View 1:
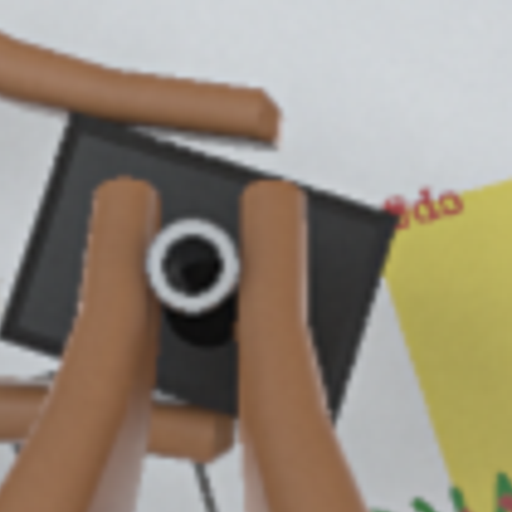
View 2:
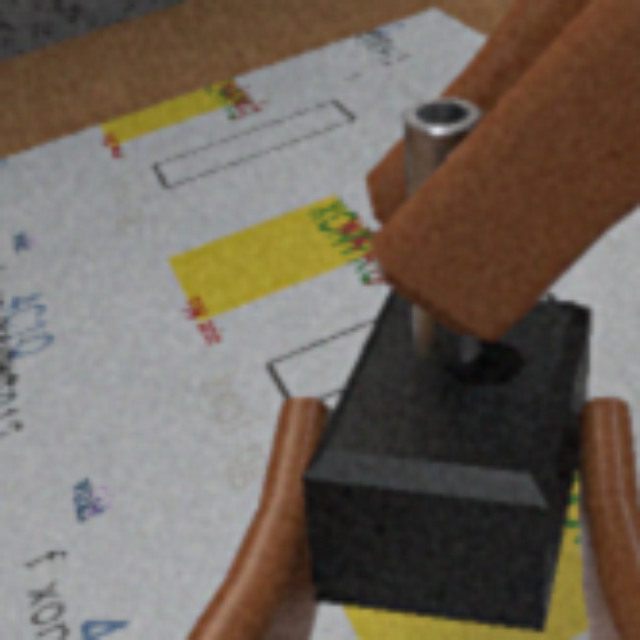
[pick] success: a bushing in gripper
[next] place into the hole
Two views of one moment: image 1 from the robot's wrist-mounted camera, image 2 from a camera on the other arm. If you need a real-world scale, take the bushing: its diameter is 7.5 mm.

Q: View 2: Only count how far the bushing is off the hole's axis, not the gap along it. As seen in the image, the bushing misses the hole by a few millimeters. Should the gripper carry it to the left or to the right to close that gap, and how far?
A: To the right, 4 mm
